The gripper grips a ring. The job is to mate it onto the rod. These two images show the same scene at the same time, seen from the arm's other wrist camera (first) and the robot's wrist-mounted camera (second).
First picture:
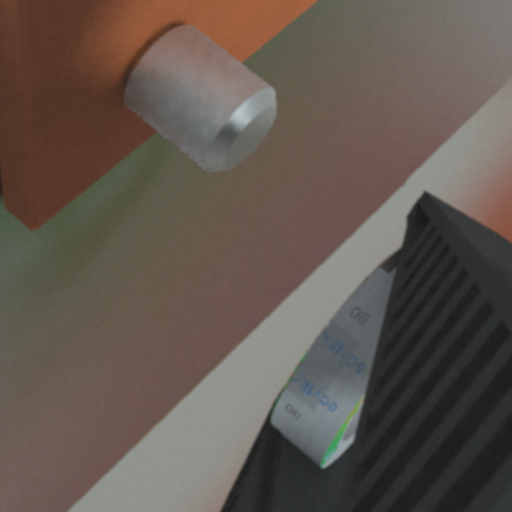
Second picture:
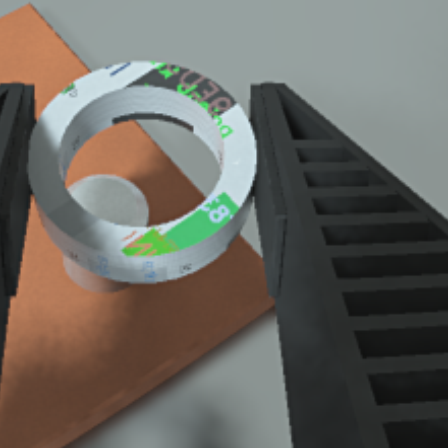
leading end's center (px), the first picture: (346, 332)
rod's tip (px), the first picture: (250, 138)
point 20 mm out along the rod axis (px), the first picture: (355, 221)
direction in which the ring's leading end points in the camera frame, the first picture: [-0.78, -0.58, 0.24]
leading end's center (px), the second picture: (143, 184)
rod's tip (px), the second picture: (102, 206)
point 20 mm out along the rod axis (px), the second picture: (98, 139)
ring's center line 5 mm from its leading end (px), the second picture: (142, 166)
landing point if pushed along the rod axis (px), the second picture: (143, 282)
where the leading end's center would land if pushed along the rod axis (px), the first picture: (177, 193)
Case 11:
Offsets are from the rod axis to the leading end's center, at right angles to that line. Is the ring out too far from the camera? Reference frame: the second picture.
No
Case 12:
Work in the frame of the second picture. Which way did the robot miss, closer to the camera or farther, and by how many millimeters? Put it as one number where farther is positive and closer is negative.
-15 mm
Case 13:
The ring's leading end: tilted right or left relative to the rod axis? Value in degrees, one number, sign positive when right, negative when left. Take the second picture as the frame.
3
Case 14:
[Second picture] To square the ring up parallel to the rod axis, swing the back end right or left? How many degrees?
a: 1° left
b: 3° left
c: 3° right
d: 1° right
c
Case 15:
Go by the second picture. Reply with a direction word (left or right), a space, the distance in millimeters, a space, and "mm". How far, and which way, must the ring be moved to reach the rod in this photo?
left 6 mm
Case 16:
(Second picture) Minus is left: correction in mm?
-6 mm
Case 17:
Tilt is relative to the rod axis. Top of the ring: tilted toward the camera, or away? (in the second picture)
Toward
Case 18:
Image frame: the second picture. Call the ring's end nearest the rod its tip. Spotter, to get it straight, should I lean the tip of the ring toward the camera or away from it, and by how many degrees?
Toward the camera, 3°
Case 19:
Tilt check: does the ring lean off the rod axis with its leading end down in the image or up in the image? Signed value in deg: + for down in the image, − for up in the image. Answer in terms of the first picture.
1
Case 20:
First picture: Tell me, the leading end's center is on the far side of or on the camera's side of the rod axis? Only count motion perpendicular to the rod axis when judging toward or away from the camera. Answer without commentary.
camera's side
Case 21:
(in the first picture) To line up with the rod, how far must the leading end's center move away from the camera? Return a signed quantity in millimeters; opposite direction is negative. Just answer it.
10
